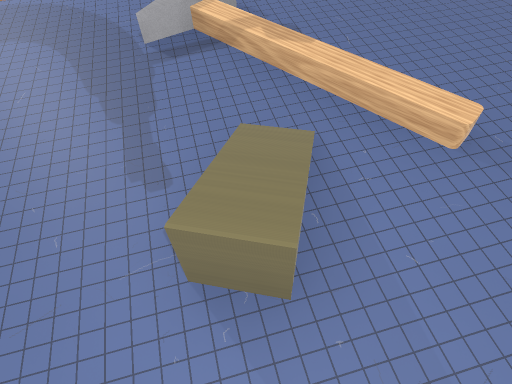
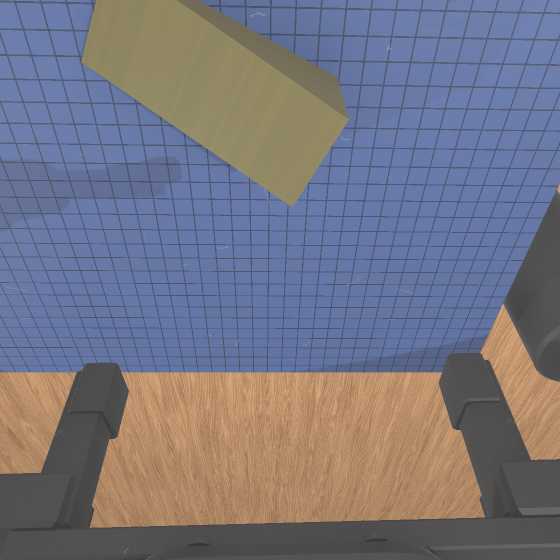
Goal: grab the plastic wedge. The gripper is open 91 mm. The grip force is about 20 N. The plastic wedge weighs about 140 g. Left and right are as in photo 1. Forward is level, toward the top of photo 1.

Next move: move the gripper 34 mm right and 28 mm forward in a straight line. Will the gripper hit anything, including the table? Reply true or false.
false
